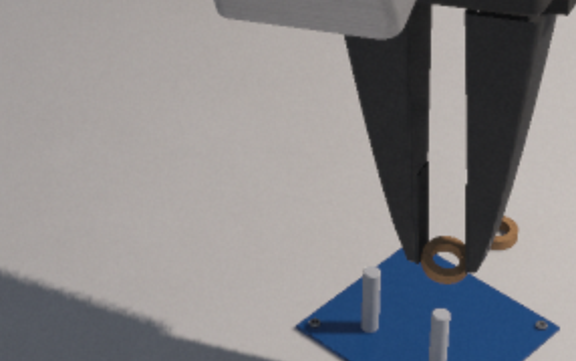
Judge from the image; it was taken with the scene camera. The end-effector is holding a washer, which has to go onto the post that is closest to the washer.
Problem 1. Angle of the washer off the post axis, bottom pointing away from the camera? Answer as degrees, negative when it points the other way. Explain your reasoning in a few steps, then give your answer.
If it were straight, the washer would be seen about 49° from end-on
It's seen about 35° from end-on
Its top leans 49 - 35 = 14° closer to the camera, so its bottom points farther from the camera
=> 14

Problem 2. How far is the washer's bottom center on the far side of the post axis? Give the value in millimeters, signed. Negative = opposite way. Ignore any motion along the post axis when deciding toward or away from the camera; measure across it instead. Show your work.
Bottom at (445,264), post at (440,313)
Gap along the axis ≈ 27.6 mm
Pushed straight on, it lands at (441,319)
Its miss has a component of 6.2 px closer to the camera
Scale that way ≈ 1.82 px/mm
Offset = 6.2 / 1.82 = 3.4 mm
=> -3.4

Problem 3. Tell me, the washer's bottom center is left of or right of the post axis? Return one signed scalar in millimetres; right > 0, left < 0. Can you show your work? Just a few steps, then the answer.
Bottom at (445,264), post at (440,313)
Gap along the axis ≈ 27.6 mm
Pushed straight on, it lands at (441,319)
Its miss has a component of 0.8 px right
Scale that way ≈ 2.65 px/mm
Offset = 0.8 / 2.65 = 0.3 mm
=> 0.3

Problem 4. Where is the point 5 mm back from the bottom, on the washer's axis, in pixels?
(446,256)

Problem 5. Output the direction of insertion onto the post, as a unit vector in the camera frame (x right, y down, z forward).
[-0.02, 0.83, 0.56]

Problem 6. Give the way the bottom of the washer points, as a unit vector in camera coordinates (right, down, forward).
[-0.07, 0.66, 0.74]
